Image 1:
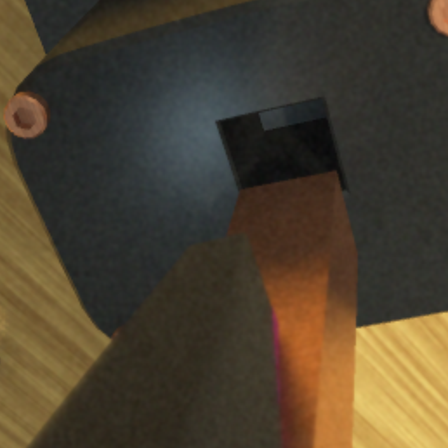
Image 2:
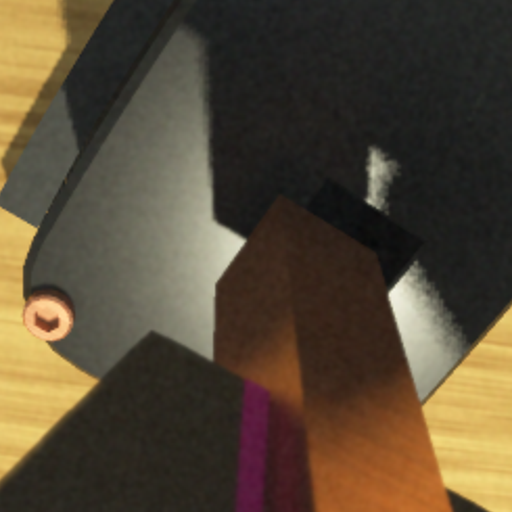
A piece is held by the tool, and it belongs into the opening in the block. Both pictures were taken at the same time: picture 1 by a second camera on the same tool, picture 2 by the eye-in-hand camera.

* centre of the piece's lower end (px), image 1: (300, 222)
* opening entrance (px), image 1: (283, 157)
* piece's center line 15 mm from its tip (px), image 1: (288, 298)
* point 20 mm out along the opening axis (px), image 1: (272, 251)
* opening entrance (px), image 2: (341, 258)
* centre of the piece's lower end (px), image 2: (295, 268)
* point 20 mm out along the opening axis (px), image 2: (354, 364)
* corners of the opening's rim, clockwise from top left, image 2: (327, 181), (424, 244), (354, 329), (259, 272)
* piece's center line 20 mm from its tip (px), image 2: (310, 387)
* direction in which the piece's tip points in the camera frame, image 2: [-0.11, -0.51, 0.85]
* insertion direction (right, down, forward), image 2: [-0.07, -0.51, 0.86]
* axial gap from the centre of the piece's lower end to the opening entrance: 6.6 mm
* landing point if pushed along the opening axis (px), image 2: (294, 238)
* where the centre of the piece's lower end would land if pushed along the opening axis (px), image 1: (302, 194)

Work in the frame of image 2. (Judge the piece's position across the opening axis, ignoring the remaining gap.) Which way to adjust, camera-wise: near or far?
Far.

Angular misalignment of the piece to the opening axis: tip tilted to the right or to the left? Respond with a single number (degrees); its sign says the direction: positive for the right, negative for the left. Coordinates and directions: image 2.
-3

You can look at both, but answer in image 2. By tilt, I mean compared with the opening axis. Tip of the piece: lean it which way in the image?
Right

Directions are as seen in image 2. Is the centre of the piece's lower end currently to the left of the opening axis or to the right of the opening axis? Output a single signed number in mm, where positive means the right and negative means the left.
-4.6
